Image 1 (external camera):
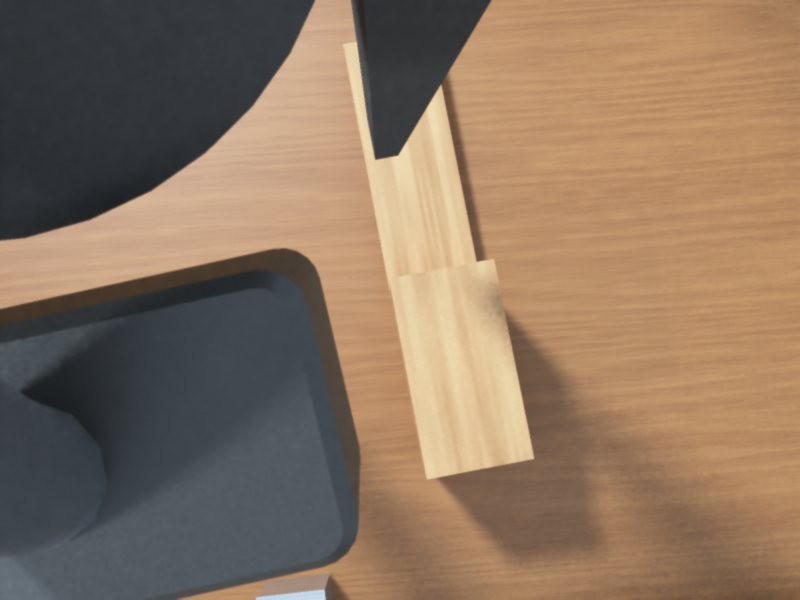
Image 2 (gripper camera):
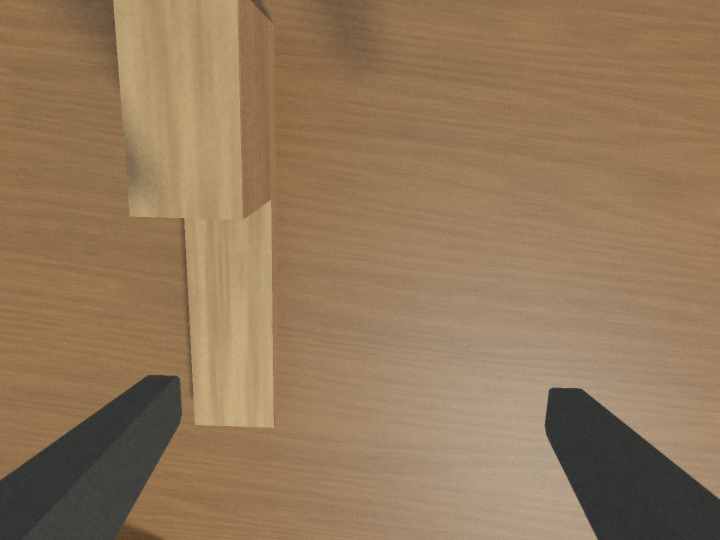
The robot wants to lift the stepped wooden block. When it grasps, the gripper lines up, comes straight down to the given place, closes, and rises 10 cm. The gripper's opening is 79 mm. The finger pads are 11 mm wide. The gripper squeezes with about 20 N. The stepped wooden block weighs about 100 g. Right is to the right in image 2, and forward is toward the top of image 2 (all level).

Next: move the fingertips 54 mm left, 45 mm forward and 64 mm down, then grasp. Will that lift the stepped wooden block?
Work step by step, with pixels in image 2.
Open fingertips: [65, 166] and [318, 173]
Their height above the table: 52 mm
Way in: clear.
The fingers overlap it by 8 mm from their tips.
Width at the pads: 33 mm
Once gripped, the pads press on it head-on.
Weight: about 100 g
Center of mass: [216, 165], 1 mm horizontally from the middle of where it's gripped
The pads can hold that.
Answer: Yes.

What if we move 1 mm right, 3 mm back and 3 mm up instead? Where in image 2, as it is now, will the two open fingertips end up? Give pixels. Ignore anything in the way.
[183, 415] and [555, 427]
